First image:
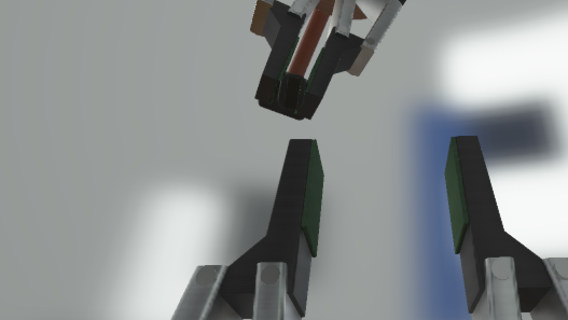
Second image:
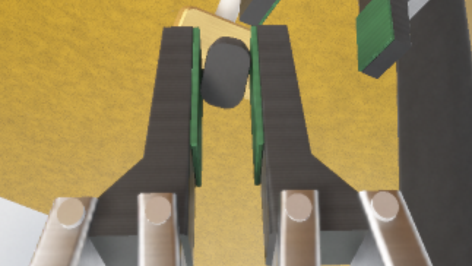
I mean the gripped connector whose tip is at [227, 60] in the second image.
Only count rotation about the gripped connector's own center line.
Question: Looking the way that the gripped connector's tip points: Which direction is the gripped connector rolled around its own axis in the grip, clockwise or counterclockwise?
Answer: clockwise
